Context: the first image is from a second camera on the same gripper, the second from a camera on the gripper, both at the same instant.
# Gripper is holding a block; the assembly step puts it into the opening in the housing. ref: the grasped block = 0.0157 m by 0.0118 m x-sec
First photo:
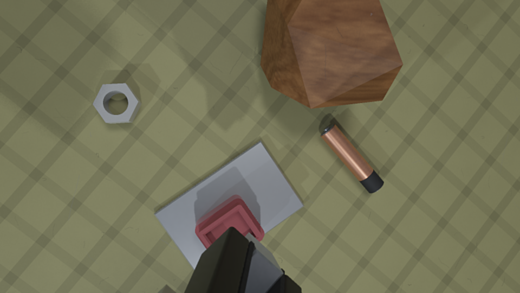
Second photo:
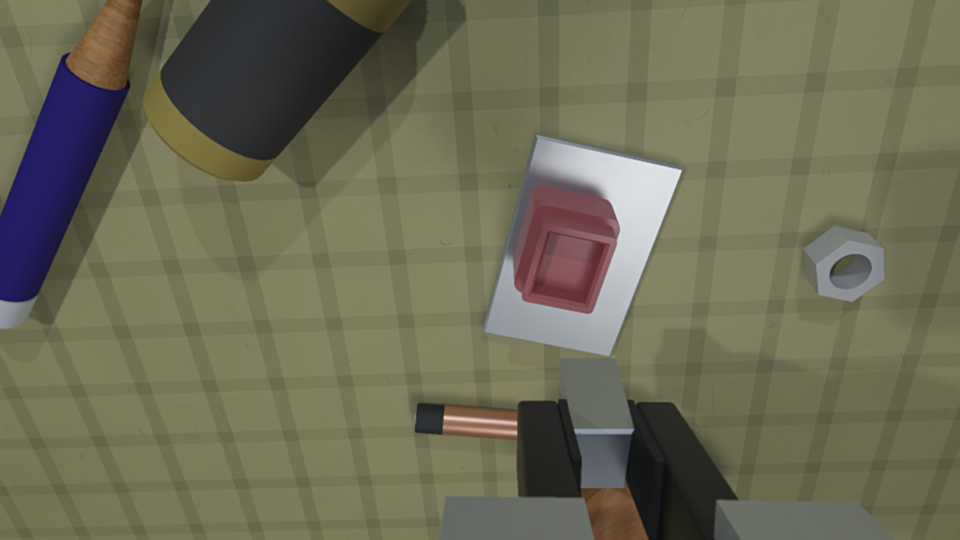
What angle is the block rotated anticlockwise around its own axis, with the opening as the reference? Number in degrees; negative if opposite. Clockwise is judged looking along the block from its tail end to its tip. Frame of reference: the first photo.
12.7
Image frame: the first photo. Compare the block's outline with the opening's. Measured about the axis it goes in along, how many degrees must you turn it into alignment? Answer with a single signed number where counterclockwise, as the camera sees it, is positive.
-12.7 degrees
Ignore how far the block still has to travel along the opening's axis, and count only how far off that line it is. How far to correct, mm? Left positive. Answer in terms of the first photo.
2.8 mm
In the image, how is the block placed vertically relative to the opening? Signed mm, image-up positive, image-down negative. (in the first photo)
+2.7 mm
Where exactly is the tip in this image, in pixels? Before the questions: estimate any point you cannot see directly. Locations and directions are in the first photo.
[245, 258]
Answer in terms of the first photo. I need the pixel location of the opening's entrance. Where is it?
[231, 236]
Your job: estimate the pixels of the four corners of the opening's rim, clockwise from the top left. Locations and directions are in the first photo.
[205, 234], [238, 211], [256, 237], [223, 261]
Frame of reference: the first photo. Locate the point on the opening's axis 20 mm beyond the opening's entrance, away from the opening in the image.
[233, 247]
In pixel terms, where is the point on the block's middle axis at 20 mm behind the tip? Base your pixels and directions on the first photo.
[251, 277]
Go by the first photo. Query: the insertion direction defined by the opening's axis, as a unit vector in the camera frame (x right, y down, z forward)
[-0.14, -0.01, 0.99]
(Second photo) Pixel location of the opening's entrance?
[568, 270]
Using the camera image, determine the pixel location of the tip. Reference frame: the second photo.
[585, 384]
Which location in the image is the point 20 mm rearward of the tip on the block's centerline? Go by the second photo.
[597, 448]
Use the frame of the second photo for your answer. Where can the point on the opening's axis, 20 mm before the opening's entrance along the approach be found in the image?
[575, 310]
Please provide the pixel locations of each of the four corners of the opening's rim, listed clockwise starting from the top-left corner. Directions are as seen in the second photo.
[550, 234], [606, 246], [585, 305], [532, 294]
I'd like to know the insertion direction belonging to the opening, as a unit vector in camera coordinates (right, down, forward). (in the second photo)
[0.02, -0.49, 0.87]
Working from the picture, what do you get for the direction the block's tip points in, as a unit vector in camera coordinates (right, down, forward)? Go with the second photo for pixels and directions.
[0.01, -0.49, 0.87]
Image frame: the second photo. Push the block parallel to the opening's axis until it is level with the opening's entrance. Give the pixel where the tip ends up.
[567, 283]
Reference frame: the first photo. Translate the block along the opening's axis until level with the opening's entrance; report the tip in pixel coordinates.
[236, 230]
